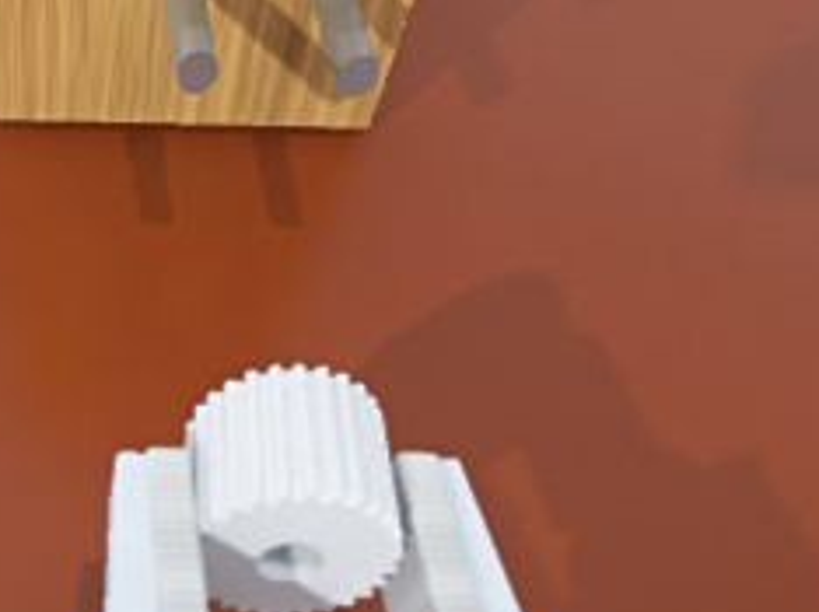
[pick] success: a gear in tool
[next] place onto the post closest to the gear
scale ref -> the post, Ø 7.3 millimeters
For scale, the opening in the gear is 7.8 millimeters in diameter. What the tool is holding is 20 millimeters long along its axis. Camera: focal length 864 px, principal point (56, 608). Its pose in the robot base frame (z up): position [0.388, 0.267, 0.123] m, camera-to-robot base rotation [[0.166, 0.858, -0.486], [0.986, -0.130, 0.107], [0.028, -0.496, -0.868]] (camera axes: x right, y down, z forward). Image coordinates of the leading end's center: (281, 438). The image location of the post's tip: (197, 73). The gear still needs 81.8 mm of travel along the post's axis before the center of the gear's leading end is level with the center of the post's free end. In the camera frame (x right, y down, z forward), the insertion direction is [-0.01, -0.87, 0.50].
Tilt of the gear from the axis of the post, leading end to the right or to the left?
Right
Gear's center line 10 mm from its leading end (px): (285, 497)
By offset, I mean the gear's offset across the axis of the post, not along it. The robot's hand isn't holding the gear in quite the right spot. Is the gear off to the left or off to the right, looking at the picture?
It's off to the right.
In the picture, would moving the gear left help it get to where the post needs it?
Yes
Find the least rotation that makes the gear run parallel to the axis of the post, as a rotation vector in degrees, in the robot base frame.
[0, 2, 5]
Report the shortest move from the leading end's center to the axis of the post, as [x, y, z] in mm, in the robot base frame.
[-0.6, -3.9, 1.6]
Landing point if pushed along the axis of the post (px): (217, 83)
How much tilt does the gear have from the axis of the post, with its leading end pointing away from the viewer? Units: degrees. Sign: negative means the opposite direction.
4
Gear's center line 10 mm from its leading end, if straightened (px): (292, 500)
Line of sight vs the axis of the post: 30°
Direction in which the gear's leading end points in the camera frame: [0.08, -0.84, 0.53]
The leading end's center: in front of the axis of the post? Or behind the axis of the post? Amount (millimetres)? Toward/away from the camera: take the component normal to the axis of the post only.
2.8 mm behind
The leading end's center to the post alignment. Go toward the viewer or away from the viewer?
Toward
